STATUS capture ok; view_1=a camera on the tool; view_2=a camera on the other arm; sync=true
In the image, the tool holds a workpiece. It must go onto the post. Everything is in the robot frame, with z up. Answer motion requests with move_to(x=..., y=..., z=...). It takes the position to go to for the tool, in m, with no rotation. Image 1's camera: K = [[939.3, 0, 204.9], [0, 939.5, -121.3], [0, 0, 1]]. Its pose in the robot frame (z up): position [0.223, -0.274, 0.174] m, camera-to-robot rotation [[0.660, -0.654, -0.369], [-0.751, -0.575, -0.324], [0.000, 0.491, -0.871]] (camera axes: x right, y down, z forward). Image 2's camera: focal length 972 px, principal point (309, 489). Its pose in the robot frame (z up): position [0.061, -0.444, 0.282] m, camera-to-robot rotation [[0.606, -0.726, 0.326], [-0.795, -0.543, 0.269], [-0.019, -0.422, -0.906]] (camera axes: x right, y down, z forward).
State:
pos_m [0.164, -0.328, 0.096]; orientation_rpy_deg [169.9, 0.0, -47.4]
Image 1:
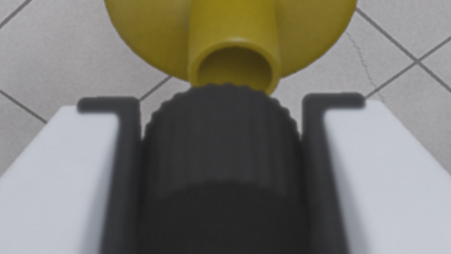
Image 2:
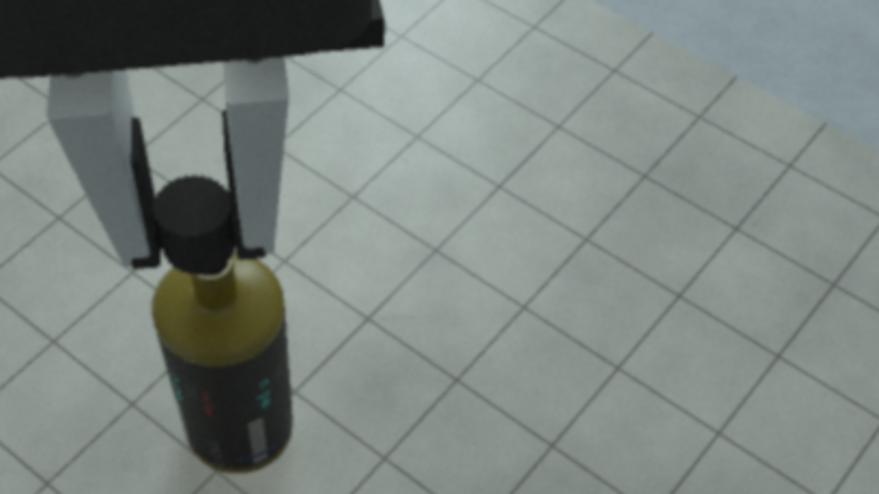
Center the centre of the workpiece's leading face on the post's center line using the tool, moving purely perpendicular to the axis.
move_to(x=0.167, y=-0.328, z=0.096)
